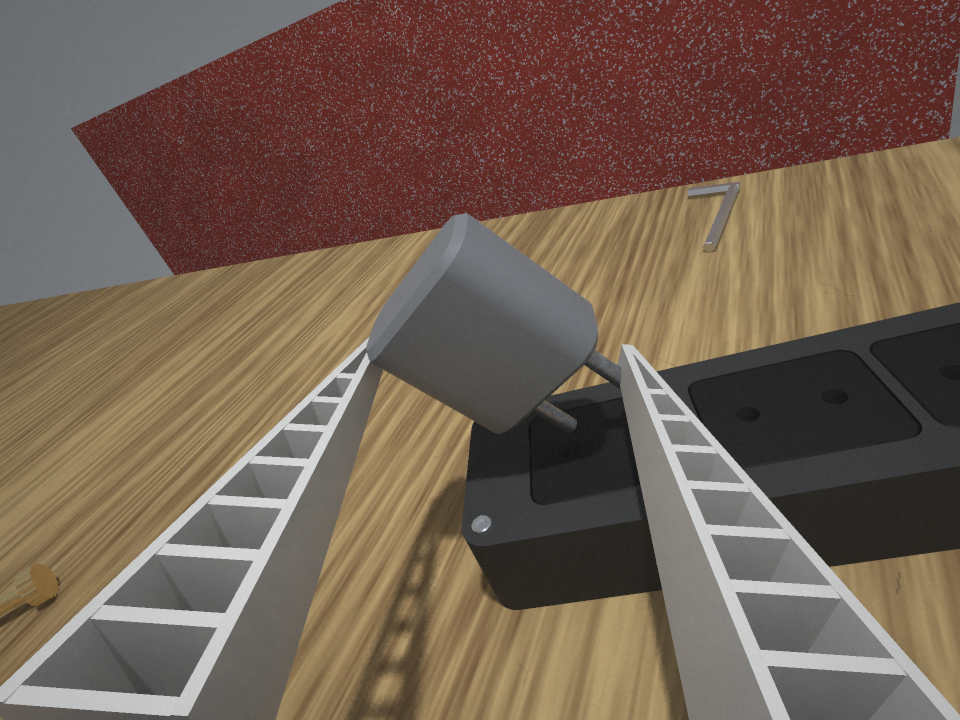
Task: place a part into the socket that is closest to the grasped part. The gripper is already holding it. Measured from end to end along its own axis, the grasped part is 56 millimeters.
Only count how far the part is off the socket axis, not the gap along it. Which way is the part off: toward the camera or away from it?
Away from the camera, 4 mm.
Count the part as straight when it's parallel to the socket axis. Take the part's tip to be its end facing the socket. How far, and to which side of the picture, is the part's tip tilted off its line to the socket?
34° to the right
